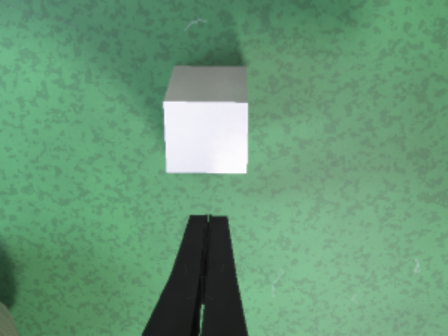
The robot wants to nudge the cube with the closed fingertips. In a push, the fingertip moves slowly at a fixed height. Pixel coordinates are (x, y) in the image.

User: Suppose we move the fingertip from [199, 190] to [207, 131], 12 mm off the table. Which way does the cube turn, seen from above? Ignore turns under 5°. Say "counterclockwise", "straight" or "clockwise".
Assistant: straight
